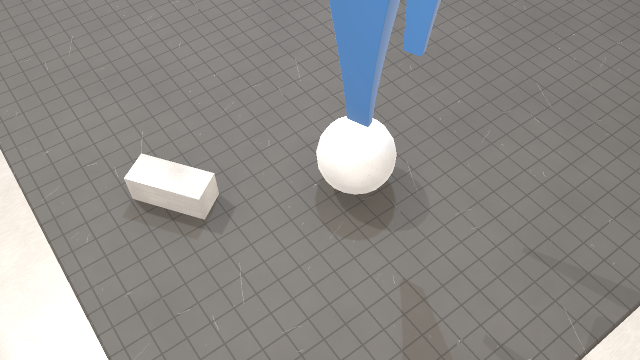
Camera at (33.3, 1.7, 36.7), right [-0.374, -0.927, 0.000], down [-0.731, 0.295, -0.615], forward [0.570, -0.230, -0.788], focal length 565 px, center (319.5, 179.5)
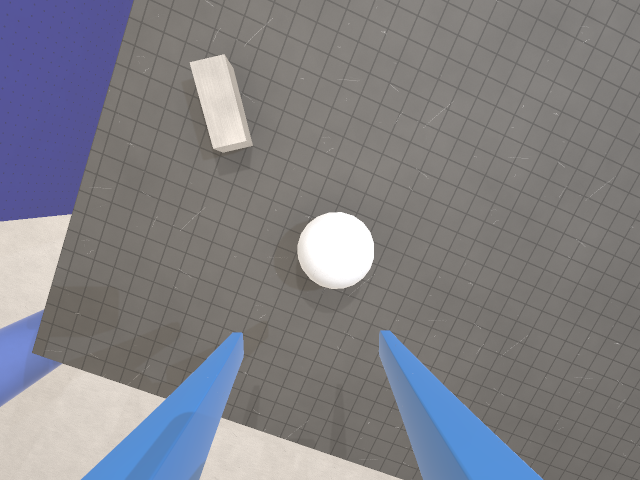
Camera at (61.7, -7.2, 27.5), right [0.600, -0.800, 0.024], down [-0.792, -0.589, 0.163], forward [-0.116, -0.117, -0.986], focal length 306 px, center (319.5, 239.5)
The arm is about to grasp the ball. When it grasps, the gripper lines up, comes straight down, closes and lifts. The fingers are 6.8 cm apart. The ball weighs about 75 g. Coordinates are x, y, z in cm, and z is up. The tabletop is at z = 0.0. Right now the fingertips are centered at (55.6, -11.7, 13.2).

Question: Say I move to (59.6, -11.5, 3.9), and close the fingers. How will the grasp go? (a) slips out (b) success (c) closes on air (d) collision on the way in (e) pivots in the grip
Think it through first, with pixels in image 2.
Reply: Open fingertips: (296, 244) and (382, 243)
Their height above the table: 3.9 cm
Way in: clear.
The fingers overlap it by 2.3 cm from their tips.
Width at the pads: 5.8 cm
Once gripped, the pads press on it about 10° from head-on.
Weight: about 75 g
Center of mass: (335, 250), 0.6 cm horizontally from the middle of where it's gripped
The pads can hold that.
Answer: b

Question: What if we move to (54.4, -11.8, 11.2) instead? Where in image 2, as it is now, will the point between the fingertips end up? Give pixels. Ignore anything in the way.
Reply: (300, 340)

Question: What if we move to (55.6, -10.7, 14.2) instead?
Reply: (294, 341)

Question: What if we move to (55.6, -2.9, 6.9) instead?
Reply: (206, 224)

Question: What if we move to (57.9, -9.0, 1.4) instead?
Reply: (303, 237)
